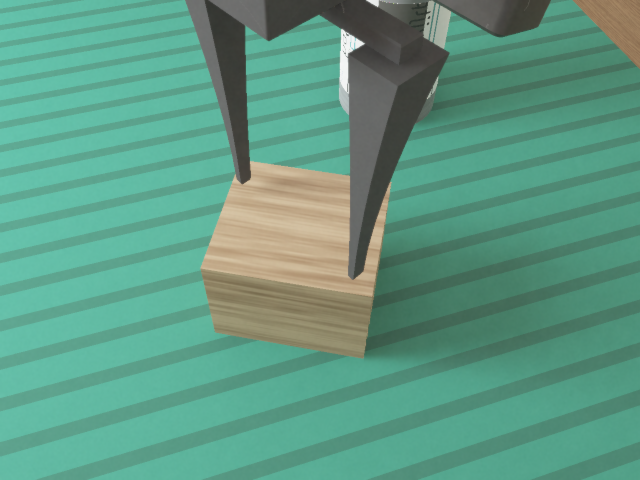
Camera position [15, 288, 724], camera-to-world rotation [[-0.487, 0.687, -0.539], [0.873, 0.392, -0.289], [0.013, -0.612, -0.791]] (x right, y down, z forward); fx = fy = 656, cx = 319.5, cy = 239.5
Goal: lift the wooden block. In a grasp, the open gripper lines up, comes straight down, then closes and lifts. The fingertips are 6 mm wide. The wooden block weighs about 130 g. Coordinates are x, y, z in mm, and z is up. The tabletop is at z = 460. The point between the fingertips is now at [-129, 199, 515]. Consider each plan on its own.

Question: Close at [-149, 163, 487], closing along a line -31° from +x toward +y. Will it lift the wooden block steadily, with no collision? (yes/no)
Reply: no

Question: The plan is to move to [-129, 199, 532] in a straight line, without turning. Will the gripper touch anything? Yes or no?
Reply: No

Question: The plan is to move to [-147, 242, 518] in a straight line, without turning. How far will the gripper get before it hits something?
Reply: All the way

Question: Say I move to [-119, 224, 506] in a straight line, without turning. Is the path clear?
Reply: No
